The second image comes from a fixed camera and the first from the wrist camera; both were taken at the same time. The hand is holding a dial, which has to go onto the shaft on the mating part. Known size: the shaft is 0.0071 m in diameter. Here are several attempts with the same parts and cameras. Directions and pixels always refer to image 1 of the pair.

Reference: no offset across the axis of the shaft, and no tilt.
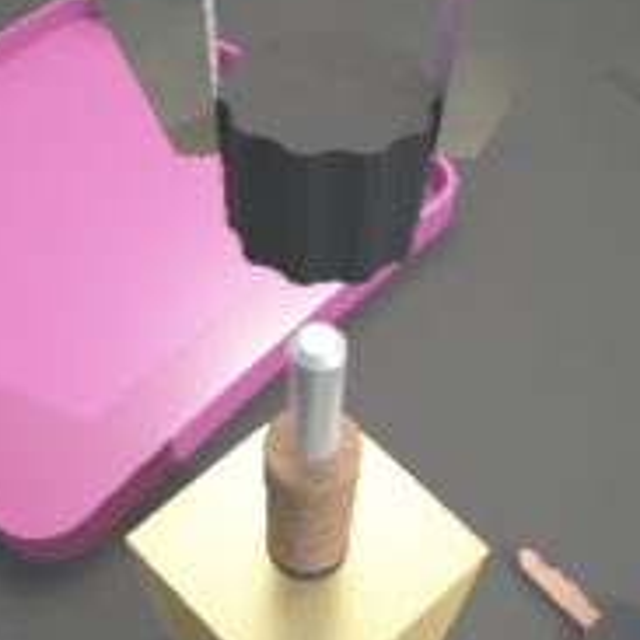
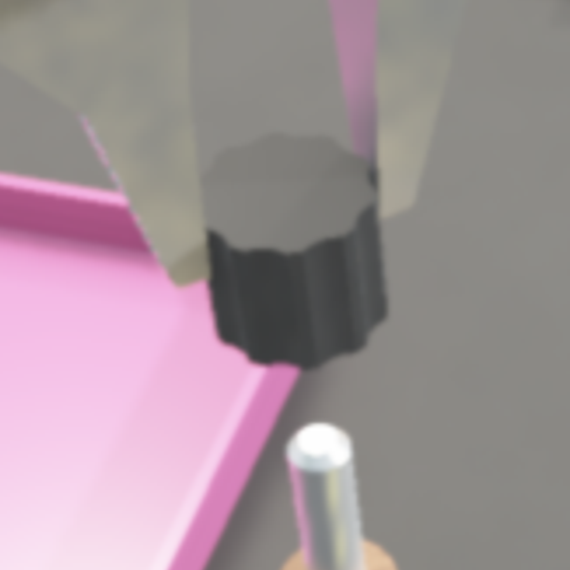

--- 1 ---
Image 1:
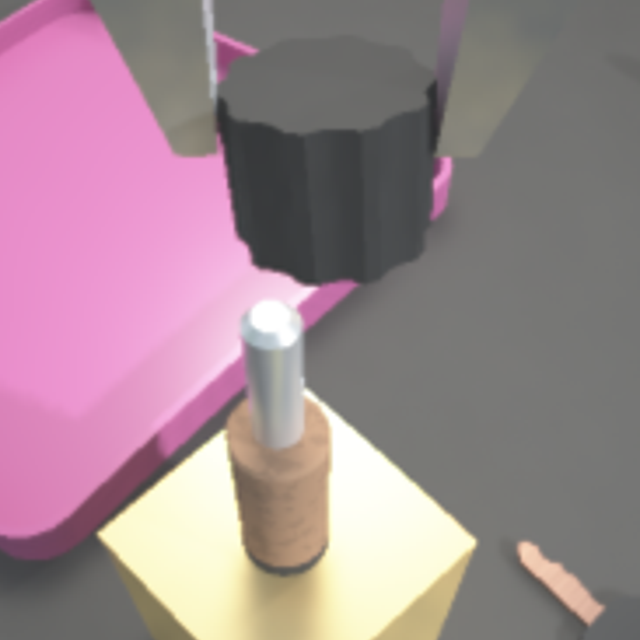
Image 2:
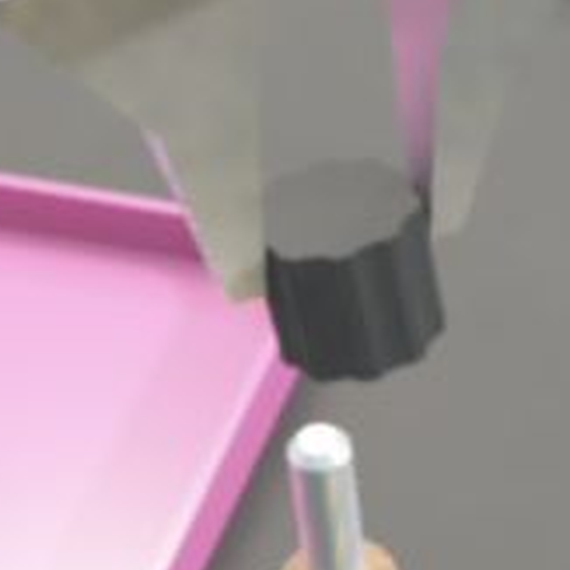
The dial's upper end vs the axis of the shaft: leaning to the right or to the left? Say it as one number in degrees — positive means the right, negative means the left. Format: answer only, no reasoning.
-3
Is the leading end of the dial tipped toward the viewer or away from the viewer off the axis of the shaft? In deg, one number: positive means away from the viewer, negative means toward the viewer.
-9
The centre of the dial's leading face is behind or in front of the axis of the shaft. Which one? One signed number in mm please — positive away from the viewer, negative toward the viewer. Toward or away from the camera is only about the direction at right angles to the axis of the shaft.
0
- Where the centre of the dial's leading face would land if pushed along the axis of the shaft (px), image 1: (332, 312)

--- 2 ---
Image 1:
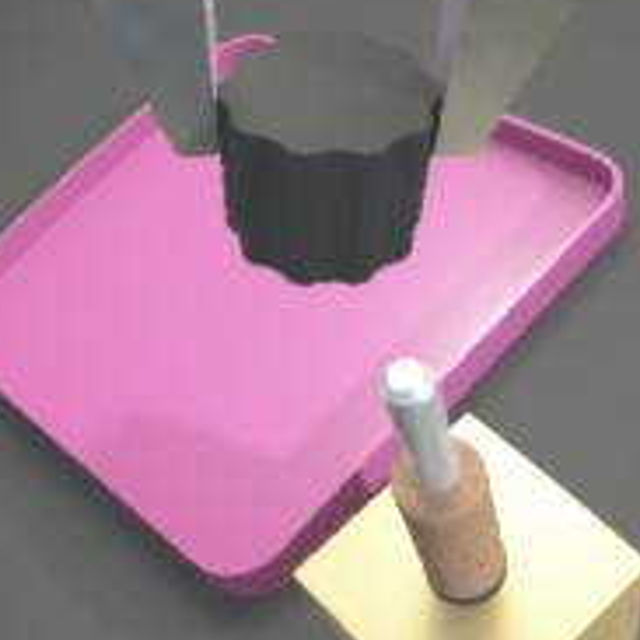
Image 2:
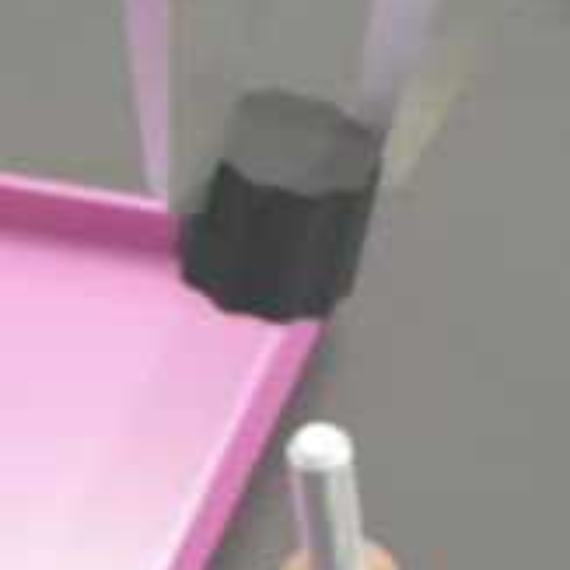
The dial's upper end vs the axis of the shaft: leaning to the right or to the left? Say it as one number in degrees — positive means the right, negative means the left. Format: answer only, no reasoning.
17
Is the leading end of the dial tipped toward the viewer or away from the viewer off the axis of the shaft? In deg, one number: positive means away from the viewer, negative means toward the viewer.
6
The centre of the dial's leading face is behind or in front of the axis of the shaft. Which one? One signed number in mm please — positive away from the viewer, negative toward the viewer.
3
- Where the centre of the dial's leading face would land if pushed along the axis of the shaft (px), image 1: (381, 365)

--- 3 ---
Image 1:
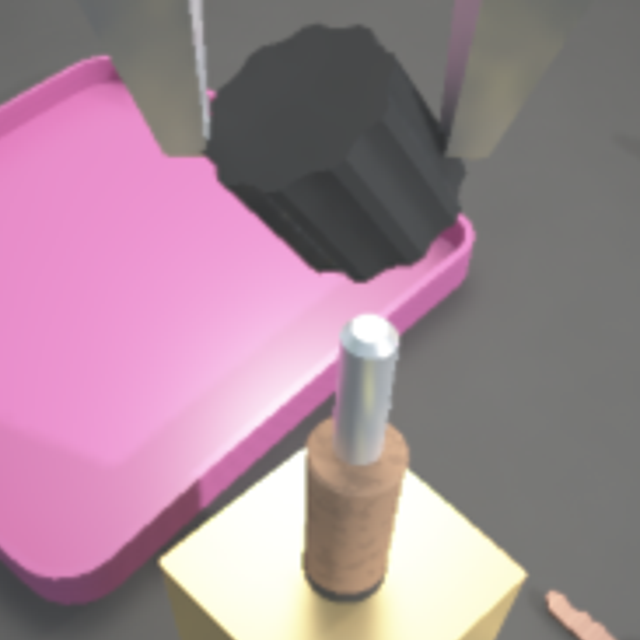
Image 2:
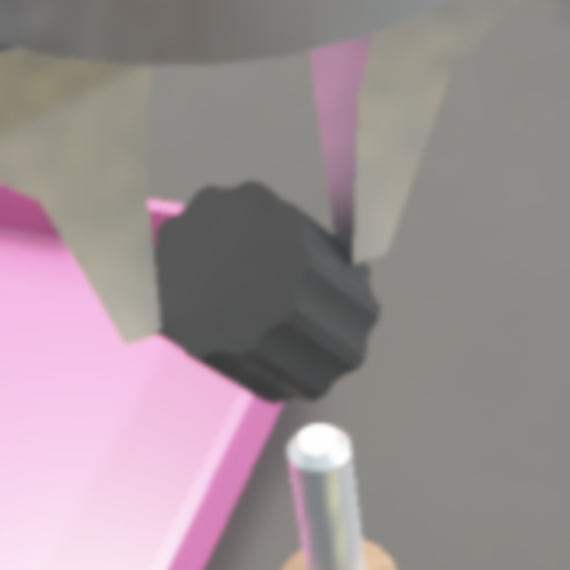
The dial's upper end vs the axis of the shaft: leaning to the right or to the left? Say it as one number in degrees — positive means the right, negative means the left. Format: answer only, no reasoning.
-27
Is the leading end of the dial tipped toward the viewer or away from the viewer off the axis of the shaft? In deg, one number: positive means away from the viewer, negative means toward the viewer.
19
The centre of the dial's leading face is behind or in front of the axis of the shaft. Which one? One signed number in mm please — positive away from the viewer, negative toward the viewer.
-2
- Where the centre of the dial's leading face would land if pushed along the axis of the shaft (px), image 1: (362, 340)

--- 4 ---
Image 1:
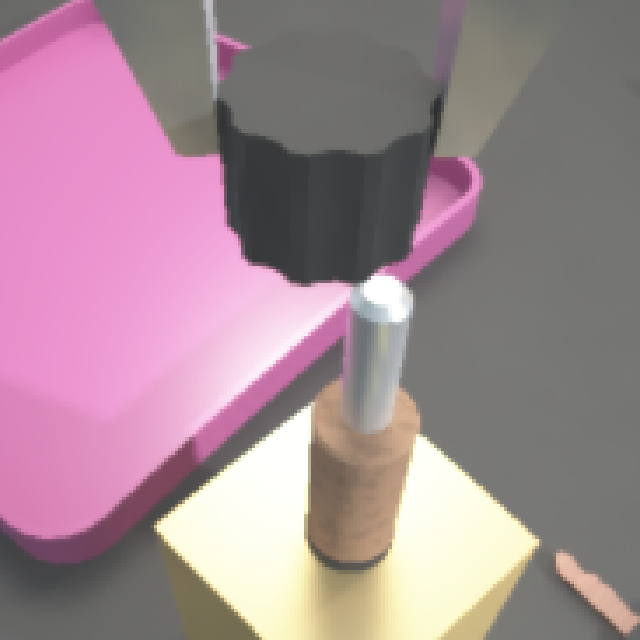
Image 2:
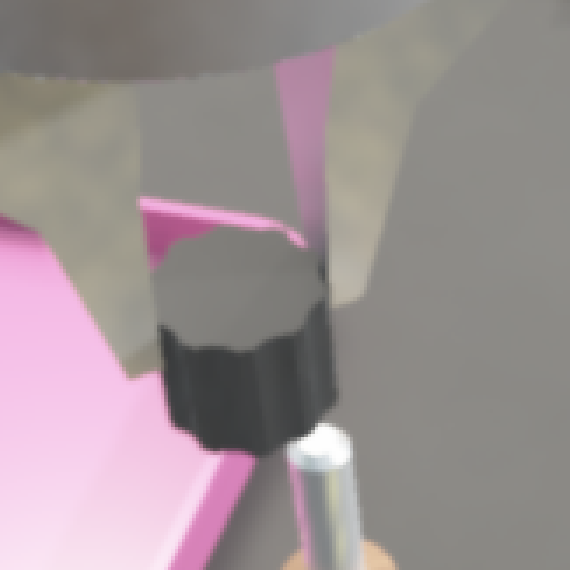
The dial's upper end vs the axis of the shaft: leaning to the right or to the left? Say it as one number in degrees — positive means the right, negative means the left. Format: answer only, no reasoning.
0
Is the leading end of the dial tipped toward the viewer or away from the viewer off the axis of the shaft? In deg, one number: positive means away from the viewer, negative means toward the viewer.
2
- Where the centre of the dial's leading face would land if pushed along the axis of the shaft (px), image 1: (320, 288)
